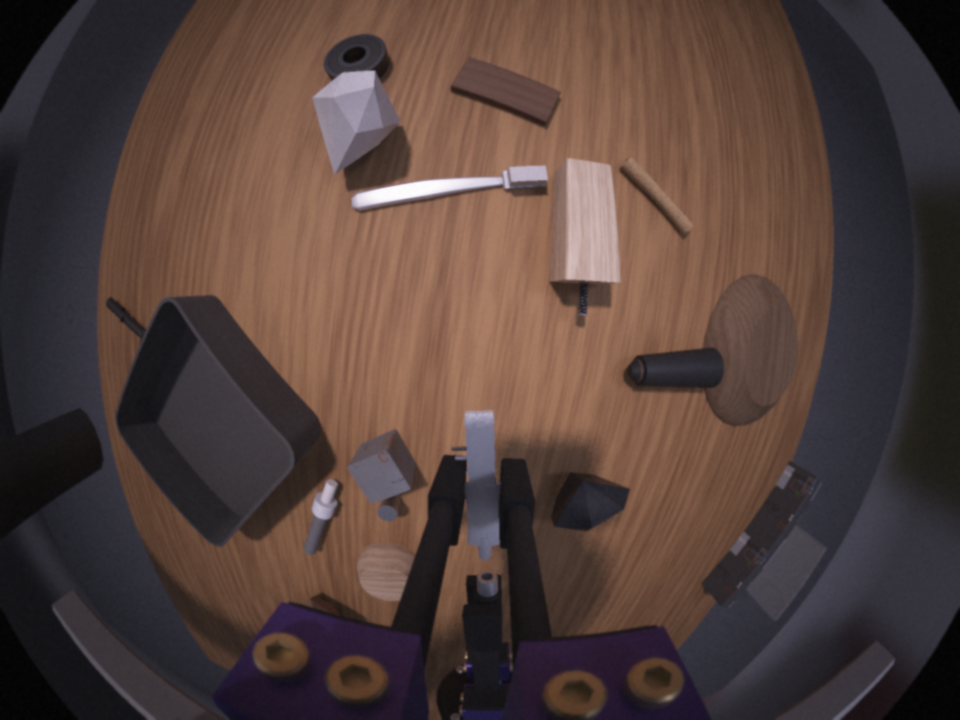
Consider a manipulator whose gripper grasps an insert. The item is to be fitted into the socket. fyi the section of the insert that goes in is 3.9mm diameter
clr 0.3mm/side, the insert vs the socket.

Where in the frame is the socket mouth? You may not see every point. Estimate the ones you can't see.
(487, 576)
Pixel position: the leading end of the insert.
(485, 558)
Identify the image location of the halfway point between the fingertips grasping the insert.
(483, 478)
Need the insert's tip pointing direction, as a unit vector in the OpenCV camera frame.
[0.04, 0.99, 0.14]
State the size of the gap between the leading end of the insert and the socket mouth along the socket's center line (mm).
20.3 mm
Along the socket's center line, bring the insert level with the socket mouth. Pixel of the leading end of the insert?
(487, 602)
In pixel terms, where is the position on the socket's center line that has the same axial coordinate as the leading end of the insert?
(485, 533)
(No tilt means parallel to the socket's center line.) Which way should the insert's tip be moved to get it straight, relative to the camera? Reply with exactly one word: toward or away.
toward
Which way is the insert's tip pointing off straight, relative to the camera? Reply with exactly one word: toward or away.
away
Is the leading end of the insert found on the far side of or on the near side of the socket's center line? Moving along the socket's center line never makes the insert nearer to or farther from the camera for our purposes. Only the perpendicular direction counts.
near side
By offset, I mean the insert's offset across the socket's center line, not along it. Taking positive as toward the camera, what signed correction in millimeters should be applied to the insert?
-13.6 mm
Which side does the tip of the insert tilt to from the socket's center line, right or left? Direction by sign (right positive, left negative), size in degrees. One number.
0
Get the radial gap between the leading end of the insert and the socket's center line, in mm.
13.6 mm
